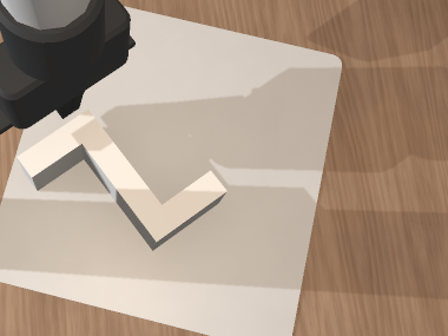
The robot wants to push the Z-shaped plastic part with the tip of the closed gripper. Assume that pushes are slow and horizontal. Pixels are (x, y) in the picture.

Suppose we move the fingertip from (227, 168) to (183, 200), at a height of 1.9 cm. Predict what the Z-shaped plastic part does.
It slides, and turns clockwise by about 15° (seen from above).
